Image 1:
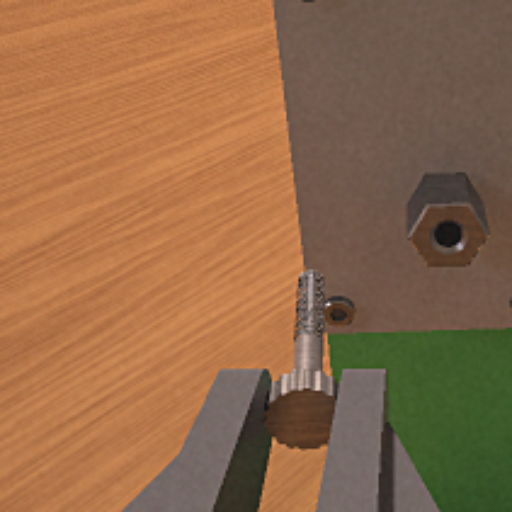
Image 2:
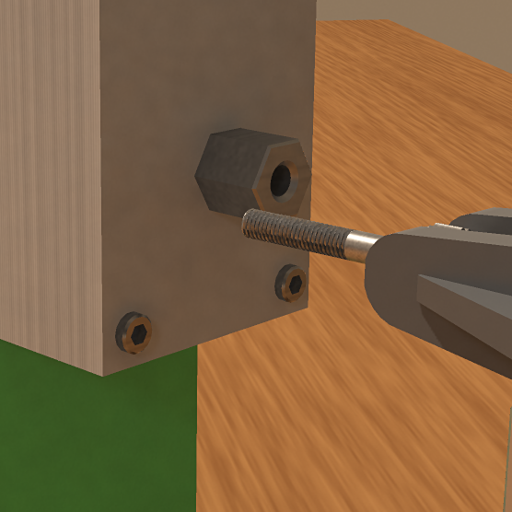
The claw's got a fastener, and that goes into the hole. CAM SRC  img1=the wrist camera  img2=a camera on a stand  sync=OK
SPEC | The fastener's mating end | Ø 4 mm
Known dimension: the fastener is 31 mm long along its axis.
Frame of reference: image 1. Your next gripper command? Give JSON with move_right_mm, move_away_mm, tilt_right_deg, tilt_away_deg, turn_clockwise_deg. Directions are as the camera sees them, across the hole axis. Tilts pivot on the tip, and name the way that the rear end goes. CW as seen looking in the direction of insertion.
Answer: {"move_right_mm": 20.9, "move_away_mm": -1.6, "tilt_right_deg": -4, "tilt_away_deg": 0, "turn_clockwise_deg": 0}
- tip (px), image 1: (311, 280)
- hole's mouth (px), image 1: (448, 237)
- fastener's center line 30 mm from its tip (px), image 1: (305, 414)
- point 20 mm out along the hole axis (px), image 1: (456, 305)
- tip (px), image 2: (250, 223)
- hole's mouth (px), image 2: (284, 181)
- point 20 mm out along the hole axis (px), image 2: (396, 205)
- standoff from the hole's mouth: 12.0 mm
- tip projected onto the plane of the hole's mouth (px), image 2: (183, 206)
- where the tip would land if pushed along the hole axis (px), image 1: (318, 241)

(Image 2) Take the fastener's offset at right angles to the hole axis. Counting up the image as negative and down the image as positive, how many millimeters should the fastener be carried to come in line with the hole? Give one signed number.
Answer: -6.6 mm
